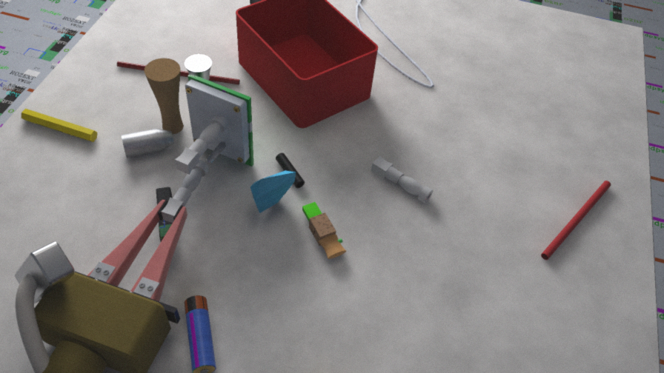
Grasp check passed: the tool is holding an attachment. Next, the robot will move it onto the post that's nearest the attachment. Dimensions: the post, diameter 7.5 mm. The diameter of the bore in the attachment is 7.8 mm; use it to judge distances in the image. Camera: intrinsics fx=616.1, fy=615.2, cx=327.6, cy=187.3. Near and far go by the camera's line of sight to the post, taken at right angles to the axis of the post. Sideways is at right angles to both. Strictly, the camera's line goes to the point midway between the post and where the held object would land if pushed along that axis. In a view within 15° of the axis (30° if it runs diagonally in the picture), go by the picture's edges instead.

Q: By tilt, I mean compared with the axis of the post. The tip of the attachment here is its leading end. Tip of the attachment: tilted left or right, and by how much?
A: Left by 7°

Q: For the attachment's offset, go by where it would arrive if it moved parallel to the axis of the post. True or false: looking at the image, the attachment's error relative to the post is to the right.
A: False

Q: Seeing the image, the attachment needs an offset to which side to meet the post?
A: The right
